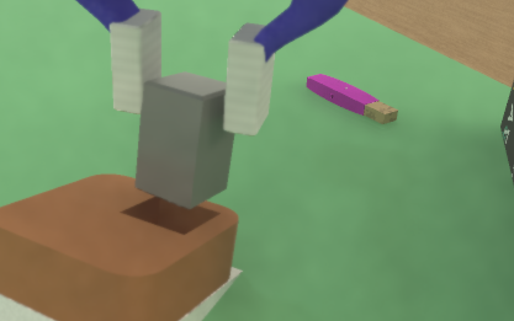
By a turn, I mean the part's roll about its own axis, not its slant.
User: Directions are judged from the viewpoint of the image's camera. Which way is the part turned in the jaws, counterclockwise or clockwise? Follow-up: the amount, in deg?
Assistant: 15° clockwise
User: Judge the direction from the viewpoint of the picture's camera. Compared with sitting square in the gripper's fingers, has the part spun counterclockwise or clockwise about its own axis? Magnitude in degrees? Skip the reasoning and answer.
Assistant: 15° clockwise
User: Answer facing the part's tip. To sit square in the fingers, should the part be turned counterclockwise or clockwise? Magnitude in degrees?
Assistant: 15° clockwise
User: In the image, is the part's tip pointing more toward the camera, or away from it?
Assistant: away
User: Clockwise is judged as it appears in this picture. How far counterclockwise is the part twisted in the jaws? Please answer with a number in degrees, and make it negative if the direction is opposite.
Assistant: -15
